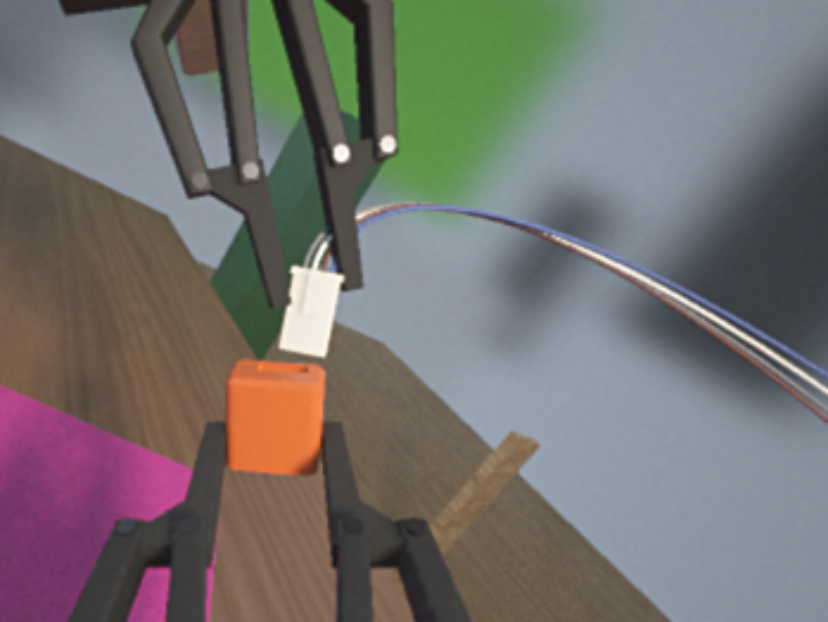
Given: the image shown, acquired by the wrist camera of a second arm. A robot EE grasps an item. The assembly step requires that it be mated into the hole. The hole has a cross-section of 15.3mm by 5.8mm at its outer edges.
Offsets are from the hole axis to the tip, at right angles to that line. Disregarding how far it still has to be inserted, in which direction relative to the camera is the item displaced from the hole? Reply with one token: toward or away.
away
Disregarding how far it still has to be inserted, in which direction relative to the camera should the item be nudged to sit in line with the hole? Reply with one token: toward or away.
toward
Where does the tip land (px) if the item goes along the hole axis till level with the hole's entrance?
(301, 357)
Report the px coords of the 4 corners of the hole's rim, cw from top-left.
(260, 363), (308, 366), (307, 373), (257, 369)
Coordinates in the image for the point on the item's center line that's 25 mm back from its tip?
(317, 276)
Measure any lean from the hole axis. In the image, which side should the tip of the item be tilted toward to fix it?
Right
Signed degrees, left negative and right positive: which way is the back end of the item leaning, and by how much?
+9°
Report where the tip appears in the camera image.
(301, 352)
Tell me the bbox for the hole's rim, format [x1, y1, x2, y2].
[257, 363, 308, 373]
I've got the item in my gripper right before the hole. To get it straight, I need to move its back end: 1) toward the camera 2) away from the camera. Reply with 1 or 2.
1
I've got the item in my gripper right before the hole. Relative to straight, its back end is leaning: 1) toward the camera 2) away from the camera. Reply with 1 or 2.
2
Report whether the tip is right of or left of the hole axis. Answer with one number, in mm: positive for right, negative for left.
5.7
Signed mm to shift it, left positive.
5.7 mm
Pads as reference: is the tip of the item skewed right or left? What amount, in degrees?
Left, 25 degrees
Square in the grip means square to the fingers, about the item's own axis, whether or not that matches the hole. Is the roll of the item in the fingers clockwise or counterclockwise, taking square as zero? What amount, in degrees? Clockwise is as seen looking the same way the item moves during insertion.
Clockwise, 15 degrees
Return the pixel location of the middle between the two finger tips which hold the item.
(315, 297)
